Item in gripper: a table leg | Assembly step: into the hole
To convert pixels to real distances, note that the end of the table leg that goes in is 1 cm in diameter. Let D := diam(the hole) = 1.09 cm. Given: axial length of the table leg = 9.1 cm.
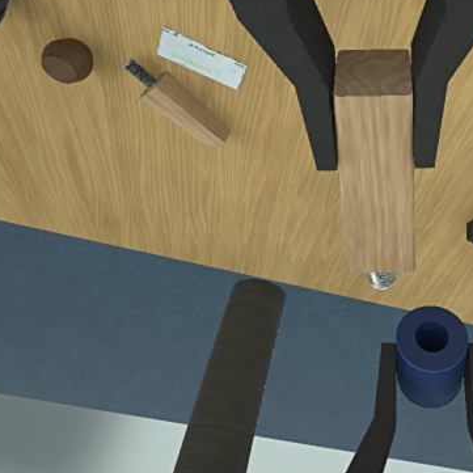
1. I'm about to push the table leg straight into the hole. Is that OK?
No. Swing the table leg's tail end 8° to the far side, pivoting on its tip. Shift the table leg 16.9 mm right and 22.4 mm to the near side. Then slide it straight in.
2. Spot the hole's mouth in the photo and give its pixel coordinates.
x=431, y=336
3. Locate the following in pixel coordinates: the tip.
x=382, y=277
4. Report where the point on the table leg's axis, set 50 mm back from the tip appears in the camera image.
x=378, y=190
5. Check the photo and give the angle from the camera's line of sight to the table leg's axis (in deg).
29°
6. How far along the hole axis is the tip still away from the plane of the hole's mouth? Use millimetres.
0.8 mm
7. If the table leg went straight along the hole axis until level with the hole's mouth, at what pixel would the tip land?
x=382, y=278
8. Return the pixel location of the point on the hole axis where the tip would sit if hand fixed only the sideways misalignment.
x=431, y=335
